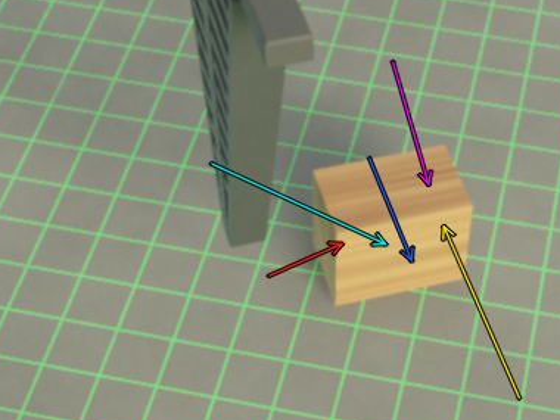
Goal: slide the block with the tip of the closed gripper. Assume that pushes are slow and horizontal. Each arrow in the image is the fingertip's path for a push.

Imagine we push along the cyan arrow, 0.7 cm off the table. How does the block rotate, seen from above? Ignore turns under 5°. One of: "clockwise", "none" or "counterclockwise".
counterclockwise
